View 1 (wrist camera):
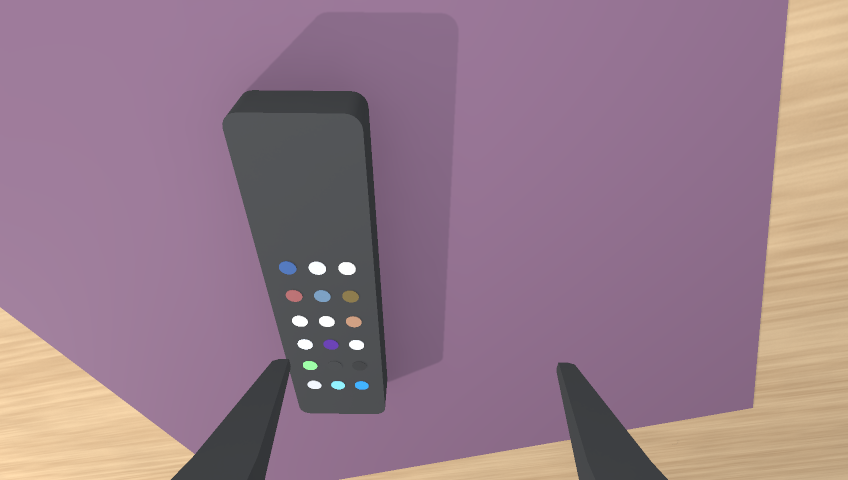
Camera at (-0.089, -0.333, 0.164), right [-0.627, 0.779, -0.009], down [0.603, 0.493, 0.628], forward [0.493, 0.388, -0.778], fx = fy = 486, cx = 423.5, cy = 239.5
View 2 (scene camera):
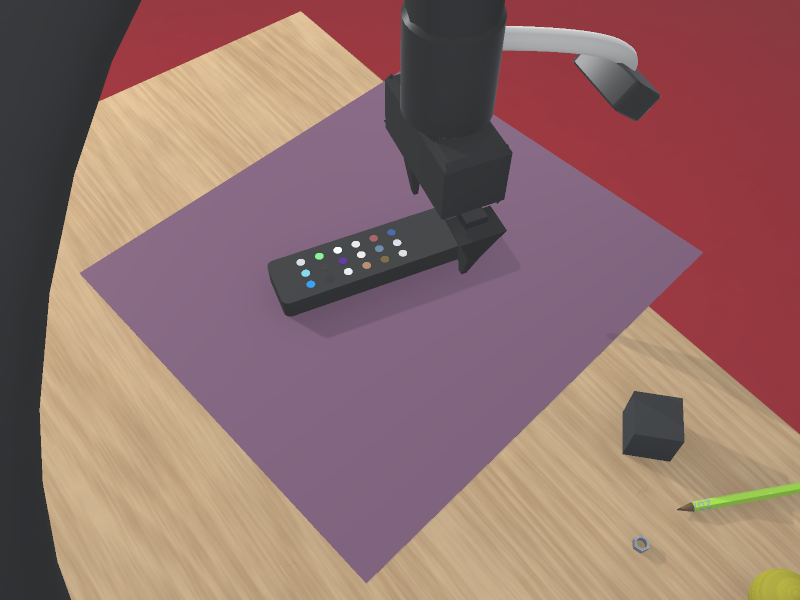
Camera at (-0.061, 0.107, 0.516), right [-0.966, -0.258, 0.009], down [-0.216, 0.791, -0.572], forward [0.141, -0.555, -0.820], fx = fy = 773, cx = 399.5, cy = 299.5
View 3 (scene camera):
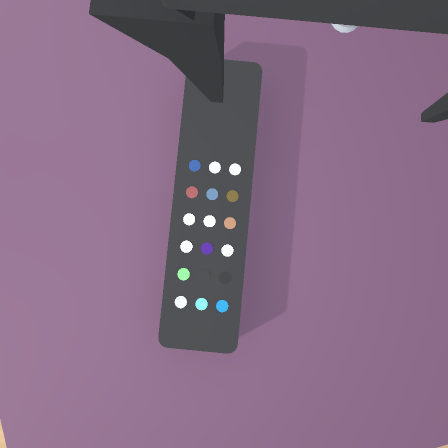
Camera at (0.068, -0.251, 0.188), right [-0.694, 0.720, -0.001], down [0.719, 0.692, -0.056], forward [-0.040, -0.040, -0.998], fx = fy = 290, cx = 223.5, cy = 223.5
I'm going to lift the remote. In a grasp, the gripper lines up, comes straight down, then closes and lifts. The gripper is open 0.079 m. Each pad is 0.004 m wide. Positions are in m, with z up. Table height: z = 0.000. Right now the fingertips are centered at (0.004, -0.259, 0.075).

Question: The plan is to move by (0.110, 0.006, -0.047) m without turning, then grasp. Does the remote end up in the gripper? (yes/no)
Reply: no

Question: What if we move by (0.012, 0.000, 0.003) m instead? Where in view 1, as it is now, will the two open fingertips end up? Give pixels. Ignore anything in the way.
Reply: (268, 388) and (529, 391)
